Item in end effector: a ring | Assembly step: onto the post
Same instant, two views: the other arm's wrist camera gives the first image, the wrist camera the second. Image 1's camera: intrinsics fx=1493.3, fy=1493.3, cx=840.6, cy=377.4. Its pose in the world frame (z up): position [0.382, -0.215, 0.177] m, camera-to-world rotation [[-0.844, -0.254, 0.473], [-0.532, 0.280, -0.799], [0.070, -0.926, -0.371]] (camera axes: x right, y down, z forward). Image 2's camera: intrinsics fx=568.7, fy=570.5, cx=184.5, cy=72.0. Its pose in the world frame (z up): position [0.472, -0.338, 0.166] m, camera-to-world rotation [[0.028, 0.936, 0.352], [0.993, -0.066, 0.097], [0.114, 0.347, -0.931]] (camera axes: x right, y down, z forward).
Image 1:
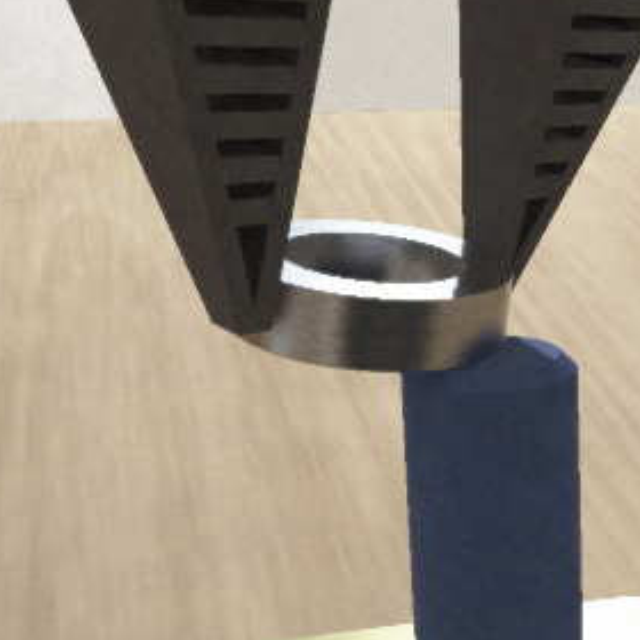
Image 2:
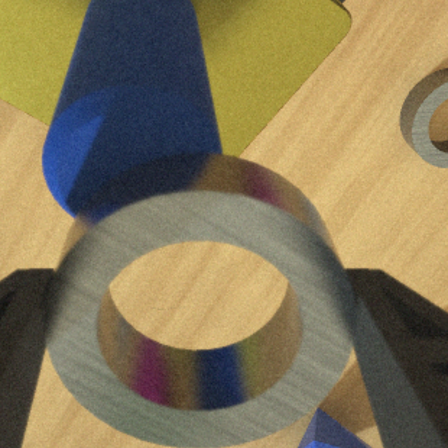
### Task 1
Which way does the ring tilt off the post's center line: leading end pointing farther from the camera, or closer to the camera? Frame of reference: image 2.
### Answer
farther
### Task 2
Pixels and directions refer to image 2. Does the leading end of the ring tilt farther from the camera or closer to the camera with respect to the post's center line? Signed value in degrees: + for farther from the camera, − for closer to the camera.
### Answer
8
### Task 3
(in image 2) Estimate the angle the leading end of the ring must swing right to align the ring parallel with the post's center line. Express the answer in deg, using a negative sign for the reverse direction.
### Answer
-3
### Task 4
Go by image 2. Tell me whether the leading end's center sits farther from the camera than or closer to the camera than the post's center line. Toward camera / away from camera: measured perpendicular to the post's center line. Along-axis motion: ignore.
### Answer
farther
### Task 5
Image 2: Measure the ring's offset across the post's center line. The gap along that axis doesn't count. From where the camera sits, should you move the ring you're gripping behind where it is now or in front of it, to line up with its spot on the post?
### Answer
In front
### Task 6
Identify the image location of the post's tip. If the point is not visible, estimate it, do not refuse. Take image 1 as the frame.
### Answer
(489, 352)
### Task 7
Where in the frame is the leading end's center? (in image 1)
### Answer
(368, 326)
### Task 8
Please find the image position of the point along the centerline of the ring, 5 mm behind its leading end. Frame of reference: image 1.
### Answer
(371, 287)
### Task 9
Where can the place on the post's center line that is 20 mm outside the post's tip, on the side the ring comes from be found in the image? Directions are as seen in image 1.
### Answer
(483, 190)
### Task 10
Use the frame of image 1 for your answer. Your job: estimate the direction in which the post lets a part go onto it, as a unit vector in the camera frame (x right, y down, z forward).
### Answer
[-0.03, 0.96, 0.27]
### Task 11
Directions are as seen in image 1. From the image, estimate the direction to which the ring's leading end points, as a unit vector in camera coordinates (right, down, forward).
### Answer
[-0.18, 0.94, 0.30]
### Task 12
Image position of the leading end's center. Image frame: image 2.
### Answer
(198, 276)
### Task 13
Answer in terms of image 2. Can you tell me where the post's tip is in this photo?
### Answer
(132, 176)
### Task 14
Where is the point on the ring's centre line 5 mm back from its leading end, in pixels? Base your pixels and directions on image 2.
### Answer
(199, 305)
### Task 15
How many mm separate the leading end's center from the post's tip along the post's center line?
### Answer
2.6 mm
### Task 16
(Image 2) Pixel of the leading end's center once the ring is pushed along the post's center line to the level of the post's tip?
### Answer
(196, 260)
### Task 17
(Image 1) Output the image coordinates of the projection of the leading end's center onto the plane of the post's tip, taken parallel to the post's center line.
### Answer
(369, 347)
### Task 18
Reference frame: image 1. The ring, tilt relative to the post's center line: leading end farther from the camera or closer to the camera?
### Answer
farther
